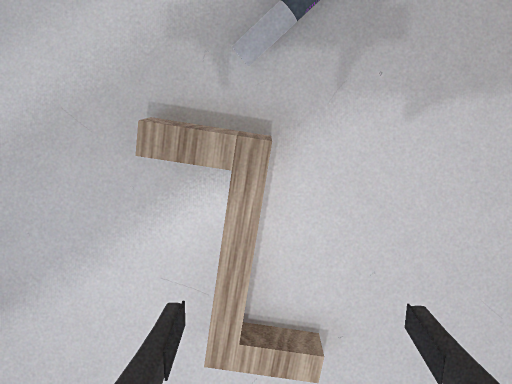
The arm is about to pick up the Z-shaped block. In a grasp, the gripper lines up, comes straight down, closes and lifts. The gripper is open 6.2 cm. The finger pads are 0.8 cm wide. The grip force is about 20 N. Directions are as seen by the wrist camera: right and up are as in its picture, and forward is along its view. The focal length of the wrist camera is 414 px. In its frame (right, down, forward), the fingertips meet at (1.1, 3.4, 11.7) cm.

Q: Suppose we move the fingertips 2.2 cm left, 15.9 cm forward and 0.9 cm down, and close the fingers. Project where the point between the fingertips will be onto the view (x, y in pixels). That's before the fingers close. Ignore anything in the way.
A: (238, 257)

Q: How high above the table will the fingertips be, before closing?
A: 2.5 cm

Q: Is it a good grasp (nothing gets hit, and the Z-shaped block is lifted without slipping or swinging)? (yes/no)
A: yes

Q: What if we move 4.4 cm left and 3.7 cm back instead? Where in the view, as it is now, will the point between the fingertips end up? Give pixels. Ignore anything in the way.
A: (85, 370)

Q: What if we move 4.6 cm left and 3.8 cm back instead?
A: (72, 372)
